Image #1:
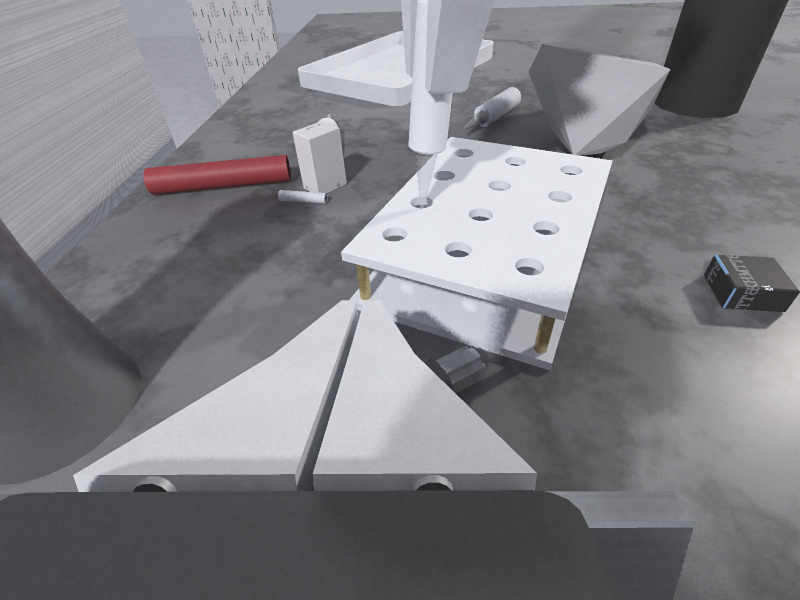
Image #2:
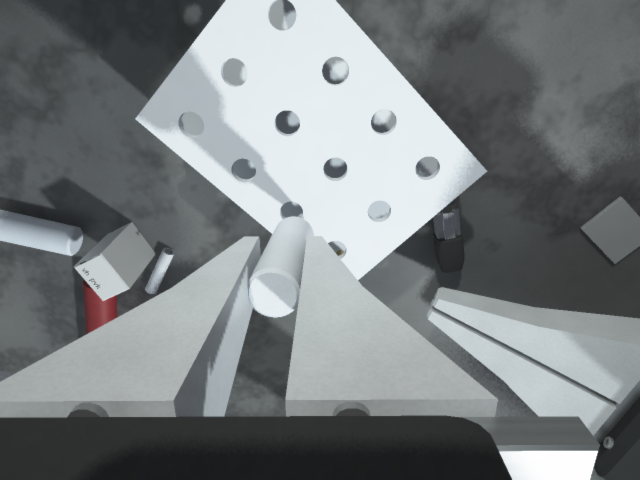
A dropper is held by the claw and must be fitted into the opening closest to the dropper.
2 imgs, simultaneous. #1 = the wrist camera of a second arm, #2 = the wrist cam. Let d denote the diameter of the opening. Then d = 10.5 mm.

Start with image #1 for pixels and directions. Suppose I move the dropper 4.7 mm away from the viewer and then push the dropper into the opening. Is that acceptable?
Not yet. Swing the dropper's rear end 5° to the left and 5° toward the viewer, pivoting on its tip. Then make that move, and slide it straight in.
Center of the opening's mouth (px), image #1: (421, 202)
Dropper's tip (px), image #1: (422, 207)
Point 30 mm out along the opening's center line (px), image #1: (421, 137)
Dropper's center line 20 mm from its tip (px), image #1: (425, 163)
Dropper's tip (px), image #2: (301, 215)
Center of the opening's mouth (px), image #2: (291, 212)
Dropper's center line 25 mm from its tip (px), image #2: (294, 233)
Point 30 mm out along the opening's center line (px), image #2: (286, 242)
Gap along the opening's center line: 0.3 mm
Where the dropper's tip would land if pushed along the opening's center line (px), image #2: (301, 215)
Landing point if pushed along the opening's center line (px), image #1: (422, 207)
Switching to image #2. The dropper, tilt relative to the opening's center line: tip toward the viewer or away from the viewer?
Away
